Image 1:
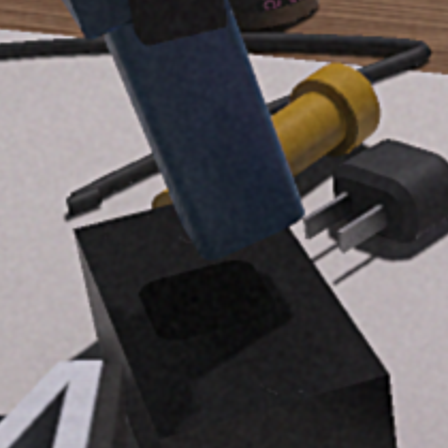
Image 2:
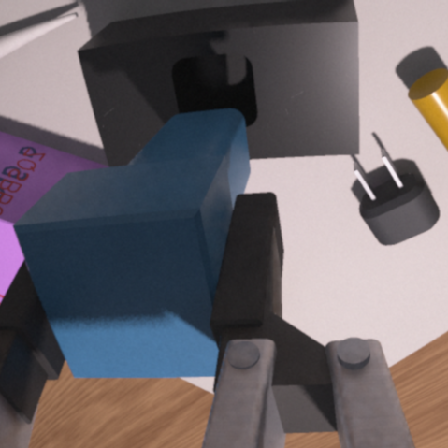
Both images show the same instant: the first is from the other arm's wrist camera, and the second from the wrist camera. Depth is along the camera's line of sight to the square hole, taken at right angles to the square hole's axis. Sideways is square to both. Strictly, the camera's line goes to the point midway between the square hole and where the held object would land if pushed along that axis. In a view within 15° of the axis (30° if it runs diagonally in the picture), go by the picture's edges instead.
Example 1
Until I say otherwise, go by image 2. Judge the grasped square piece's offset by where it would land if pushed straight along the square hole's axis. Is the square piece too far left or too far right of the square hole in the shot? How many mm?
Right, 5 mm

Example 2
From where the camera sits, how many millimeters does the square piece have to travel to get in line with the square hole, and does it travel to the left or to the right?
5 mm, to the left

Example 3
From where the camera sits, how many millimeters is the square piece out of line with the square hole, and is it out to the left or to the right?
5 mm, to the right

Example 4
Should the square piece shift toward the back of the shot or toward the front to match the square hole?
Toward the front

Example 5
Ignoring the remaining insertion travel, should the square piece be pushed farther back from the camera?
No.

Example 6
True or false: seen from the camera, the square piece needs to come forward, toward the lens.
True

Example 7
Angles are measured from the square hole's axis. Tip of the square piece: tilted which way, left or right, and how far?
4° to the right

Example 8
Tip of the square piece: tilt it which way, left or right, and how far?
4° to the left

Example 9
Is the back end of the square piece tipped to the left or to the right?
left

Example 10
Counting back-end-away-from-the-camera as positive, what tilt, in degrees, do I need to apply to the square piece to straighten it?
10 degrees

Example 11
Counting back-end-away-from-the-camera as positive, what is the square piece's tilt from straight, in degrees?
-10 degrees

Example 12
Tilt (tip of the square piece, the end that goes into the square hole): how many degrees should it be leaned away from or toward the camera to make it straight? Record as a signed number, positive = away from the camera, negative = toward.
-10°
